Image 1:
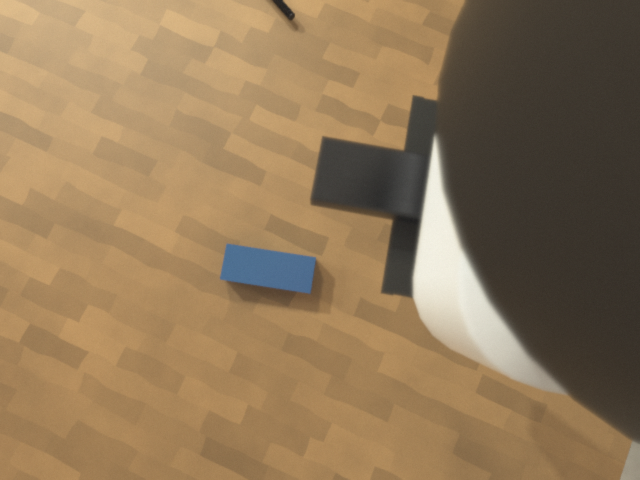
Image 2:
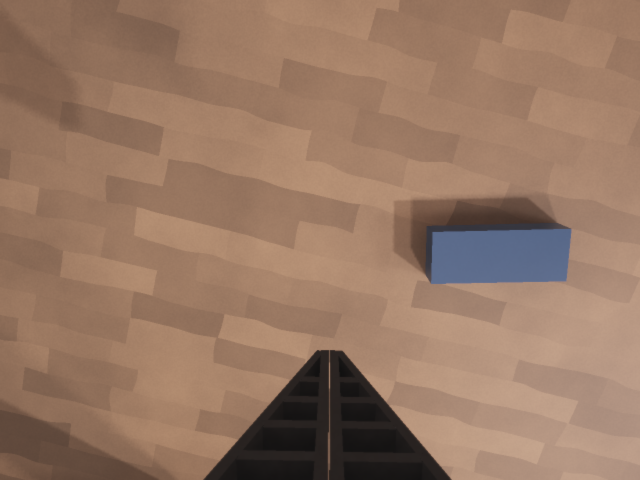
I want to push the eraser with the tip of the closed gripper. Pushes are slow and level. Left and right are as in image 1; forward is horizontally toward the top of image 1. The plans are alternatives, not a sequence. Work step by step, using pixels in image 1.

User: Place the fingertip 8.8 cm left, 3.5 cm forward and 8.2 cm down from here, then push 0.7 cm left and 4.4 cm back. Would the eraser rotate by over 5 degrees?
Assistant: Center of mass: [269, 268]
Path: [252, 213] to [241, 278]
Looking along the push, its line passes 1.8 cm right of the center of mass.
Pushing on the right turns it counterclockwise.
Answer: Yes.

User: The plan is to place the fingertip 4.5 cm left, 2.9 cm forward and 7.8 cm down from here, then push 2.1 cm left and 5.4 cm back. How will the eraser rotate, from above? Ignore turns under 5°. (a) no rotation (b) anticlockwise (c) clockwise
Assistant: Center of mass: [269, 268]
Path: [316, 220] to [283, 302]
Looking along the push, its line passes 1.7 cm left of the center of mass.
Pushing on the left turns it clockwise.
Answer: c

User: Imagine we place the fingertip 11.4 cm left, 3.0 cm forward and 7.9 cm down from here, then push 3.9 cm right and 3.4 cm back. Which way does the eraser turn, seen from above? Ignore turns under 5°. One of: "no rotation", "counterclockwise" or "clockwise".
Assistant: Center of mass: [269, 268]
Path: [213, 220] to [270, 270]
The line of the push goes through the center of mass.
The fingertip meets that side 58° from head-on, so it slides along it, and the force ends up right of the center of mass.
That turns it counterclockwise.
Answer: counterclockwise

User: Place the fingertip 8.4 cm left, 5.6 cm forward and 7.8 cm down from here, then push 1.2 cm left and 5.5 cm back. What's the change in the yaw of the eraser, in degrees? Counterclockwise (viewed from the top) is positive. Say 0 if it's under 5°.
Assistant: Center of mass: [269, 268]
Path: [259, 181] to [240, 261]
Looking along the push, its line passes 2.0 cm right of the center of mass.
Pushing on the right turns it counterclockwise.
Answer: 29

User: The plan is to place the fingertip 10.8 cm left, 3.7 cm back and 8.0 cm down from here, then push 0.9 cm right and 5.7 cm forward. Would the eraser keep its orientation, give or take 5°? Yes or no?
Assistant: Center of mass: [269, 268]
Path: [219, 321] to [235, 234]
Looking along the push, its line passes 2.6 cm left of the center of mass.
Pushing on the left turns it clockwise.
Answer: No
